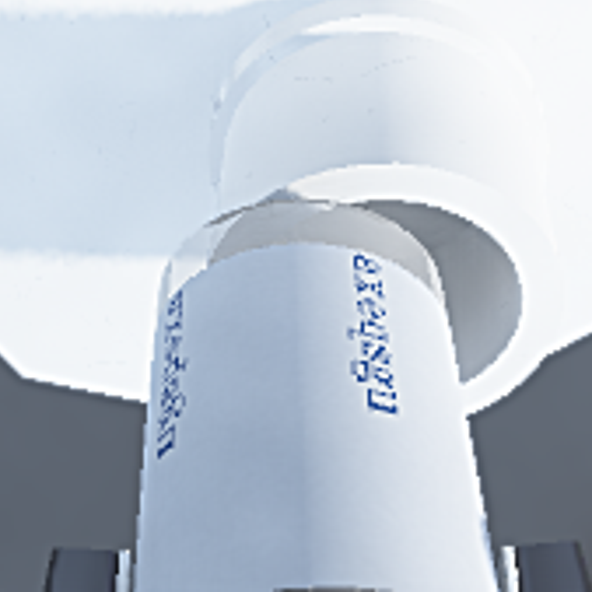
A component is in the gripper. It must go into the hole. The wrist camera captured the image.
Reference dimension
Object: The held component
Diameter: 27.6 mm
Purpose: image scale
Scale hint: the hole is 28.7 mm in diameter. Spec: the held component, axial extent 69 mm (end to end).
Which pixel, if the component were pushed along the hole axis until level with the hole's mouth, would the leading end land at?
(301, 268)

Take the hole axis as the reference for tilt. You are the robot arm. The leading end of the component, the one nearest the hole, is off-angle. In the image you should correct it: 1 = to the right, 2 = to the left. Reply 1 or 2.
1

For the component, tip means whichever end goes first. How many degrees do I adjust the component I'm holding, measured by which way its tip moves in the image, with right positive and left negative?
3°

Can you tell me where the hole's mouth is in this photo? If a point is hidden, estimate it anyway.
(384, 308)

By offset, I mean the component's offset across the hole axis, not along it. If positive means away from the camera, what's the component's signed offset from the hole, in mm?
-5.4 mm

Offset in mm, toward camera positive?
5.4 mm

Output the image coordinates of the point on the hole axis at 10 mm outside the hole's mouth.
(386, 372)

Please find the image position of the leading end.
(299, 292)

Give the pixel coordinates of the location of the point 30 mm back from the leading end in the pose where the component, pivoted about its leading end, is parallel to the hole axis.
(288, 517)

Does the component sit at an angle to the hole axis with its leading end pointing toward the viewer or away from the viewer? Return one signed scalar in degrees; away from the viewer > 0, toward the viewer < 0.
-3

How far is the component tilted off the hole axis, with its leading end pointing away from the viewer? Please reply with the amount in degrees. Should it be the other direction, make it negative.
-3

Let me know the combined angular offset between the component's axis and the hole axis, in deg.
5 degrees
